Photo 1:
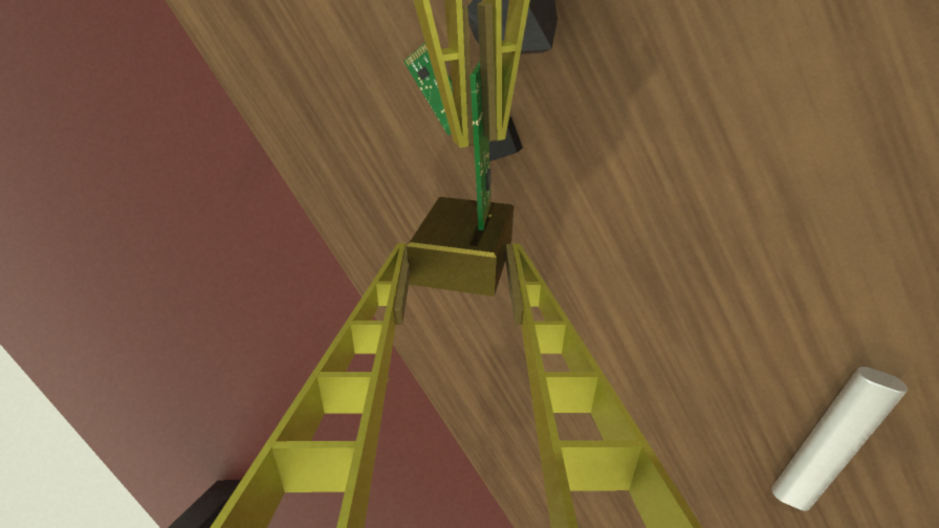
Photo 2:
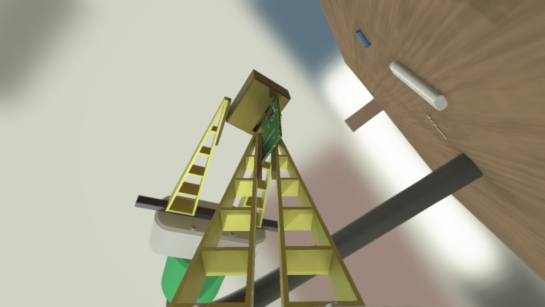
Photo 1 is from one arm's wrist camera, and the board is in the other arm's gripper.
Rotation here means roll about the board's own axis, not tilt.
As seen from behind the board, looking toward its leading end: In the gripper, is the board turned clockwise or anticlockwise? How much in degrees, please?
clockwise, 30°

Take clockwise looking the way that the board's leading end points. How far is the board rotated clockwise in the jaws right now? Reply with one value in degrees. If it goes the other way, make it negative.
30
